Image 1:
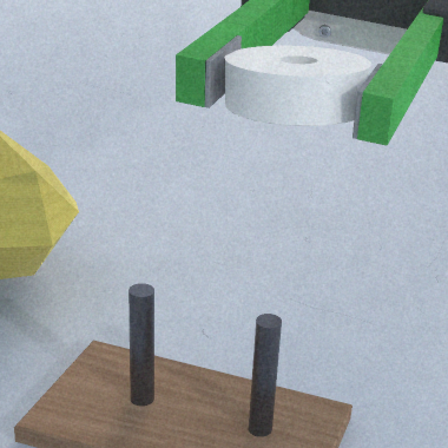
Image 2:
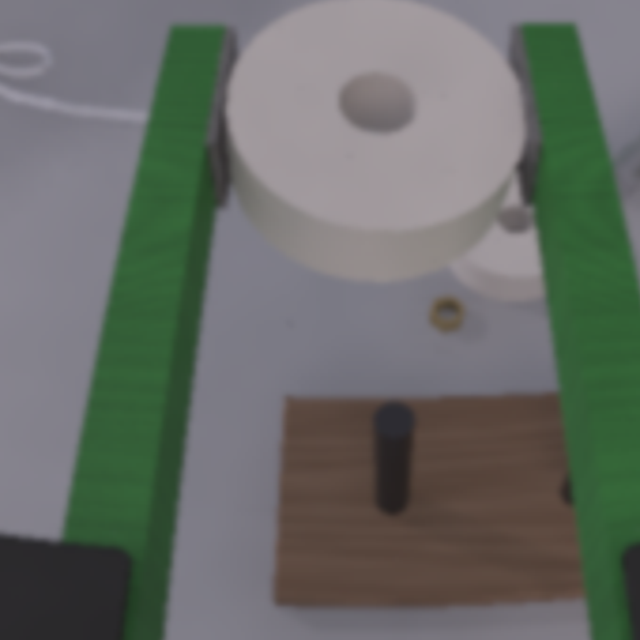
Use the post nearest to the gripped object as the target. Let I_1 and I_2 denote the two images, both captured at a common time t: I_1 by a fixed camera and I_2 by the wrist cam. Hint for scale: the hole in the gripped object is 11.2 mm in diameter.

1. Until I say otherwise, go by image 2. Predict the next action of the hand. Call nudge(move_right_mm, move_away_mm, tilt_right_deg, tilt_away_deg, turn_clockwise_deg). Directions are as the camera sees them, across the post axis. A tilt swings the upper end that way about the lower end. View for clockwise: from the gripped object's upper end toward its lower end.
nudge(4.8, -4.1, -5, 5, 0)
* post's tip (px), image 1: x=269, y=320
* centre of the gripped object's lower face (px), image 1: x=297, y=106
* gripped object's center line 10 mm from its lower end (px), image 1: x=298, y=73
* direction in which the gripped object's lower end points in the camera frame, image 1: [-0.06, 0.90, 0.43]
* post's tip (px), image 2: x=394, y=419
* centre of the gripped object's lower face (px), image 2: x=369, y=159
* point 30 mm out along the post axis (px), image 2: x=396, y=351
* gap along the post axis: 80.9 mm
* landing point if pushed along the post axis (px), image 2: x=372, y=402
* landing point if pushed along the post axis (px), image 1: x=278, y=330
